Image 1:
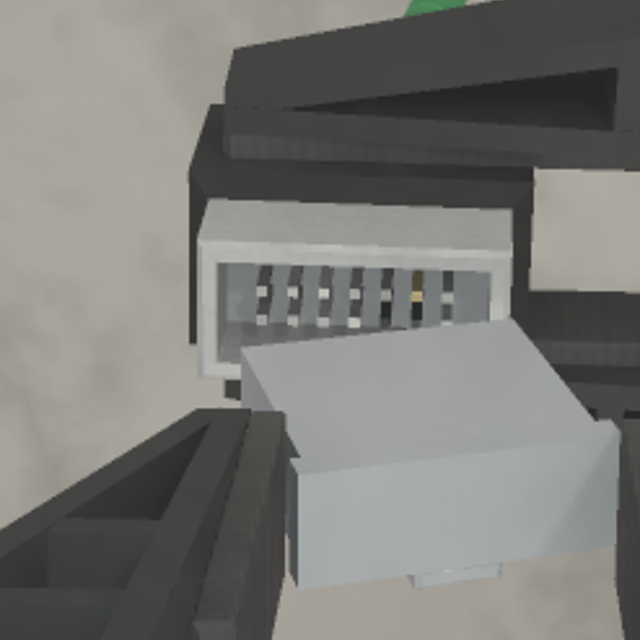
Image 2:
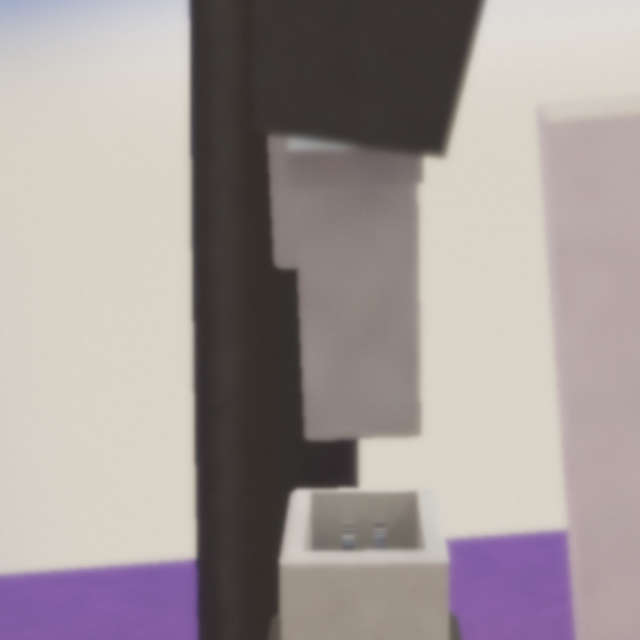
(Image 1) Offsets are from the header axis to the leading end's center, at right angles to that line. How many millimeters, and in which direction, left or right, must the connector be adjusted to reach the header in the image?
1.9 mm, left

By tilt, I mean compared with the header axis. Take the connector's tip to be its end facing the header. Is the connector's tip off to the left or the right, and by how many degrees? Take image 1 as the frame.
The left, 18.0°

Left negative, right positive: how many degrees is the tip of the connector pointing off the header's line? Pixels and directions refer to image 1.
-18.0°
